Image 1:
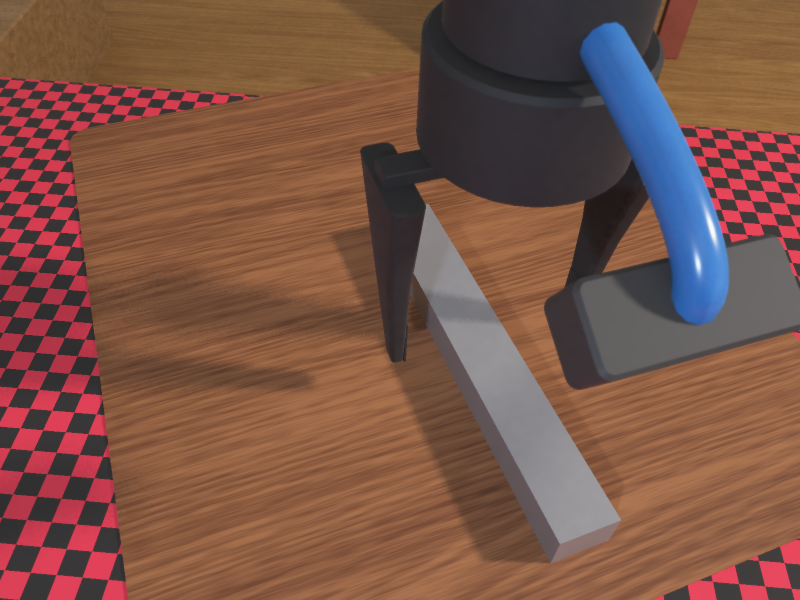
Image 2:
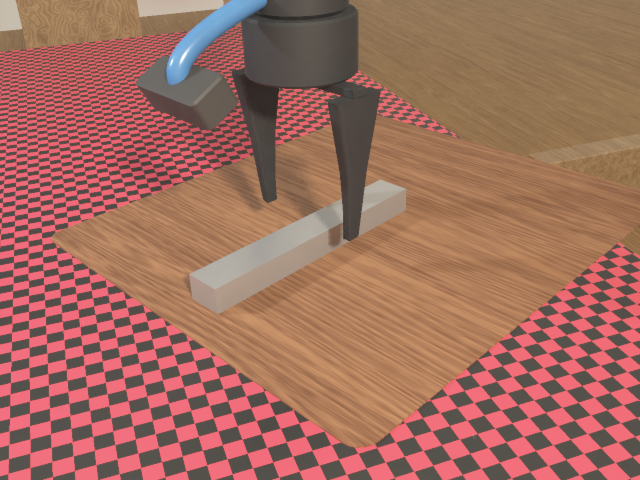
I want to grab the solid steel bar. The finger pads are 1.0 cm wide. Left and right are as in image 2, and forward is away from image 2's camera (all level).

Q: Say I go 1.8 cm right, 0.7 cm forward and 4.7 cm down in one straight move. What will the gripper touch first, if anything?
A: The table
